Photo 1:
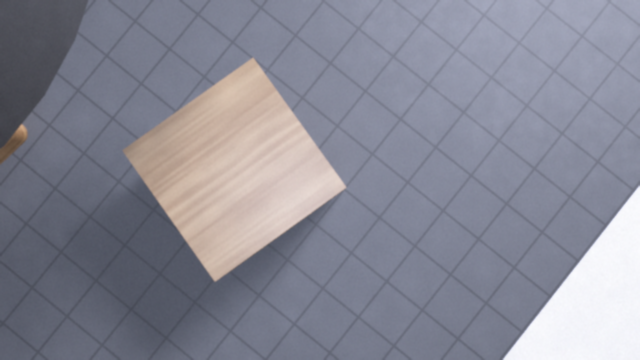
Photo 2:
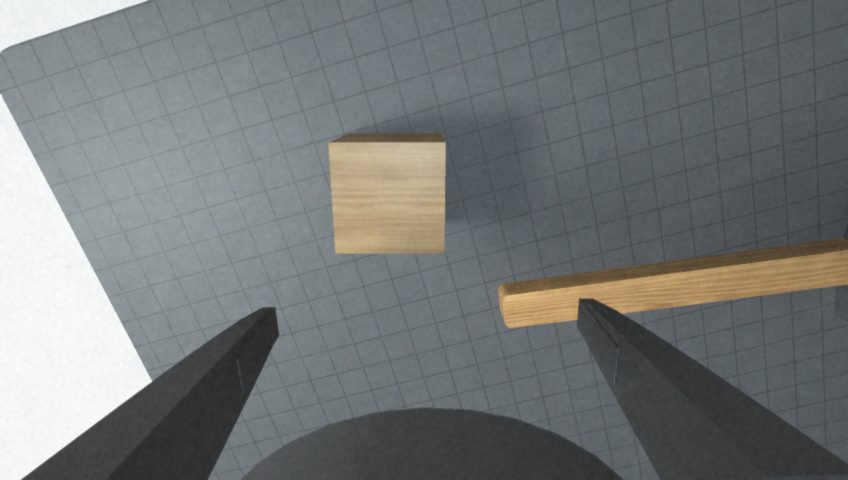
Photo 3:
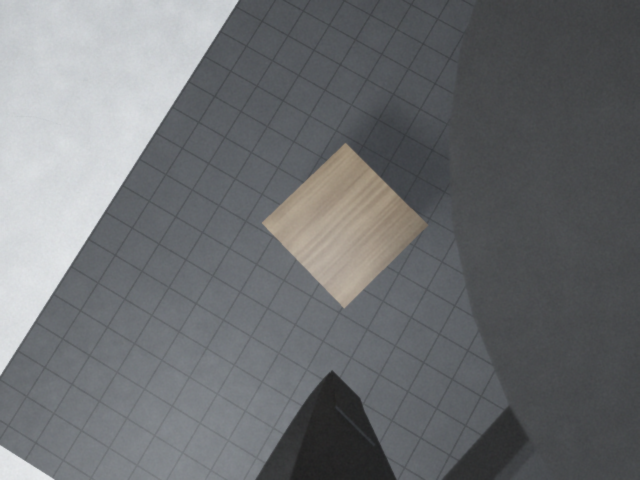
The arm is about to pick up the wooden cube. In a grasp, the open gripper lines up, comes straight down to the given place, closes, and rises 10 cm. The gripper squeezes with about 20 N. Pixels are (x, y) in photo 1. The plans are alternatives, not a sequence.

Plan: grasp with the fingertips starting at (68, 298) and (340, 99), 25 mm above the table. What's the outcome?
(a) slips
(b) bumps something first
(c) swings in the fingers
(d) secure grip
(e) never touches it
d

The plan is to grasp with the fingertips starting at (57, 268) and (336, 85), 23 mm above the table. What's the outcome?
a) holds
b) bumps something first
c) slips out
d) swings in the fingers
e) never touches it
a

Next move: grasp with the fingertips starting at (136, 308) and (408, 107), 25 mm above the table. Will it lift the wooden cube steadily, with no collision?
Yes.

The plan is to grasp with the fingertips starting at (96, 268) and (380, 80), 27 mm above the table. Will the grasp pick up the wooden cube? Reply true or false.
true

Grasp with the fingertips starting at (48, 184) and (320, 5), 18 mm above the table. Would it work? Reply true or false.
false

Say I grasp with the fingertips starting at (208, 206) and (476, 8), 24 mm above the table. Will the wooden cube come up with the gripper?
No.

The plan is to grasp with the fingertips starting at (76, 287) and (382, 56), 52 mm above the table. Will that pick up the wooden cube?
No

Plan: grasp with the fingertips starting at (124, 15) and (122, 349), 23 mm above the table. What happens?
It slips out as the fingers close.

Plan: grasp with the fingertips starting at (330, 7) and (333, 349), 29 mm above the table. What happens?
It slips out as the fingers close.

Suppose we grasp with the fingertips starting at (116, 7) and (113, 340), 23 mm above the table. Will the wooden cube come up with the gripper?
No.

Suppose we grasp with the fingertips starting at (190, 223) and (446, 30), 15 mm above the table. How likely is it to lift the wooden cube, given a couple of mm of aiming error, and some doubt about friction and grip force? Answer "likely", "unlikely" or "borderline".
borderline
